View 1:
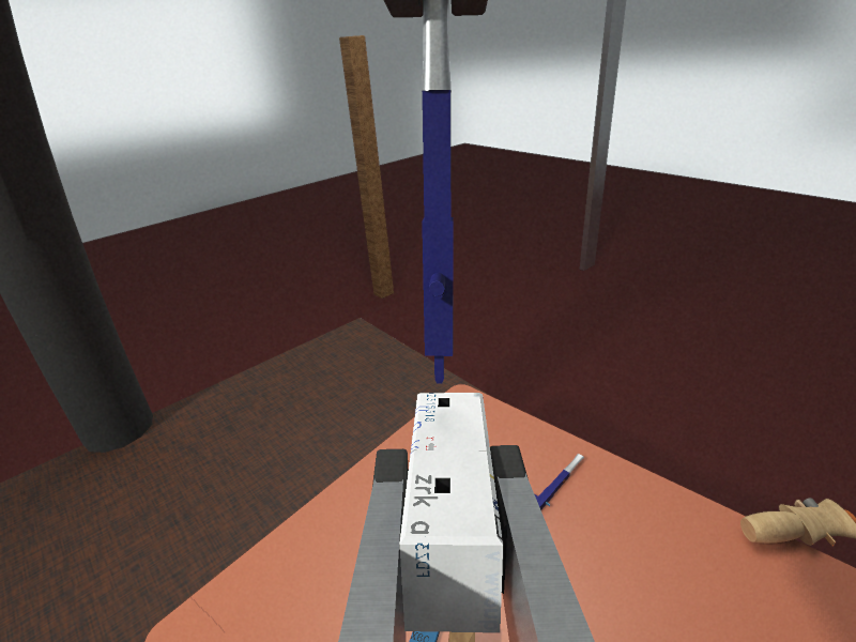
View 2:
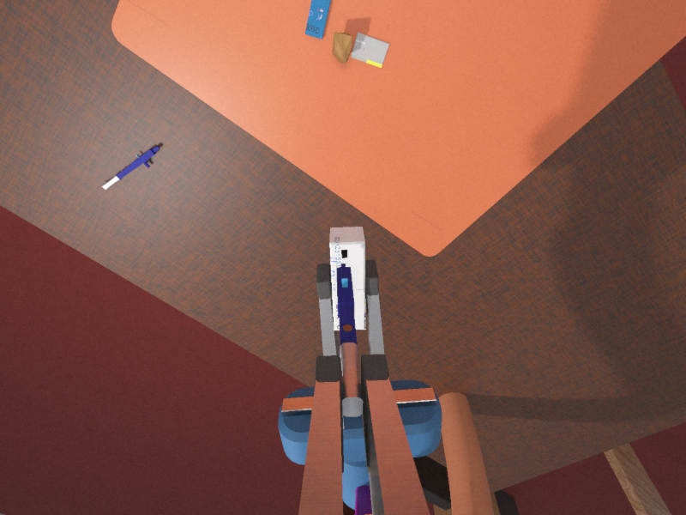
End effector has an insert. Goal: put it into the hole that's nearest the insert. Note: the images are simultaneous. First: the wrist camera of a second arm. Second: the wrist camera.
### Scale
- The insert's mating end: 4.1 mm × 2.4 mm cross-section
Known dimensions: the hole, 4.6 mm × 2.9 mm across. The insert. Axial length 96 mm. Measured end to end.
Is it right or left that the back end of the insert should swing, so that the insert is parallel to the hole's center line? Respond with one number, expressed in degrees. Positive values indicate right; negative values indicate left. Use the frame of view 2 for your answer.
-1

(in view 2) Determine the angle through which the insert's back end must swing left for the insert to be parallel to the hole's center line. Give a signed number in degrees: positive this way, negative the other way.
1

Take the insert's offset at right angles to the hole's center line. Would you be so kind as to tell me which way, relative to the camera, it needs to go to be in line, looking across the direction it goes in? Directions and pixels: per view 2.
Toward the camera

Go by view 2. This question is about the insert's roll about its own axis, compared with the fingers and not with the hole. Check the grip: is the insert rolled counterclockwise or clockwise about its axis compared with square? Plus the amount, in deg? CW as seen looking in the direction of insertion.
Can't tell exactly from this view: probably between 24 deg clockwise and 10 deg counterclockwise. I'd look again from closer, or from another side.

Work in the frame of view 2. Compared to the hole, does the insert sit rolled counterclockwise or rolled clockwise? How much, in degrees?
Unclear from this view: somewhere between 16 deg clockwise and 18 deg counterclockwise. I'd look again from closer, or from another side.
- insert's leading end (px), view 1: [439, 381]
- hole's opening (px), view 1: [443, 402]
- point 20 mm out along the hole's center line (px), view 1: [442, 334]
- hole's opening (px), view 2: [344, 253]
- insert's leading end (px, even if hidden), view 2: [343, 265]
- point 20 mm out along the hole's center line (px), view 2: [345, 271]
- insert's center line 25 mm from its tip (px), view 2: [344, 289]
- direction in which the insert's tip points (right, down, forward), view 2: [-0.03, -0.42, 0.91]
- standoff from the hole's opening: 7.9 mm
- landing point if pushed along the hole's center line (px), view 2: [342, 259]
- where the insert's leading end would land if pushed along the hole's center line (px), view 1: [440, 407]
